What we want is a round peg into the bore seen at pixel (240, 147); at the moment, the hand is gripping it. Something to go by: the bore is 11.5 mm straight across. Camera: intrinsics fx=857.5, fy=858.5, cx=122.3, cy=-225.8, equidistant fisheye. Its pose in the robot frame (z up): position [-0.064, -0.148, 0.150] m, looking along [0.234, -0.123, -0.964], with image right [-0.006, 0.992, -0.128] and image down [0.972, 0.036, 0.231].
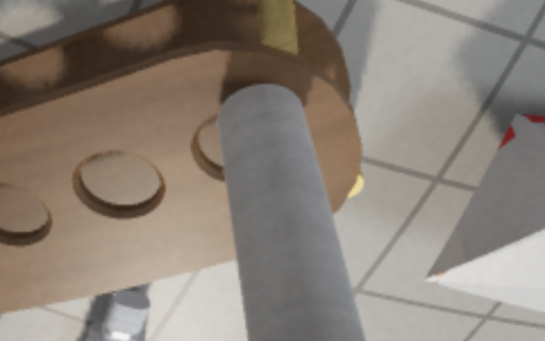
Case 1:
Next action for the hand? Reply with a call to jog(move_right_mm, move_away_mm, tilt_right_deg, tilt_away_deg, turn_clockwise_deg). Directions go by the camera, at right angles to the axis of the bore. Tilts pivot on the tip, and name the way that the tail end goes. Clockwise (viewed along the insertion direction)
jog(-2.6, 5.9, -7, -4, 0)
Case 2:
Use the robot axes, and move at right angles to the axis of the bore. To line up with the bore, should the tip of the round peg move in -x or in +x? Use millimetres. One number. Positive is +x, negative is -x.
6.0
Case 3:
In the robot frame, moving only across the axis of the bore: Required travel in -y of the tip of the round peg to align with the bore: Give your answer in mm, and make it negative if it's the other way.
2.2
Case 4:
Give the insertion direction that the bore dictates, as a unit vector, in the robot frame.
[0.00, 0.00, -1.00]
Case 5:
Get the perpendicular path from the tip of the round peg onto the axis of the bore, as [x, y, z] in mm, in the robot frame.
[6.0, -2.2, 0.0]
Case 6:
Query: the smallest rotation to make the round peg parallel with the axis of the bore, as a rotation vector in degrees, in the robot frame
[7, -3, 0]
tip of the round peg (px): (260, 117)
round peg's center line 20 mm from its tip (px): (283, 229)
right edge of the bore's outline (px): (283, 146)
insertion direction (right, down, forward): [0.13, -0.23, 0.96]
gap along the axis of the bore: 1.2 mm
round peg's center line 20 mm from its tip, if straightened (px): (261, 222)
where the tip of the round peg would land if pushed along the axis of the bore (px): (260, 112)
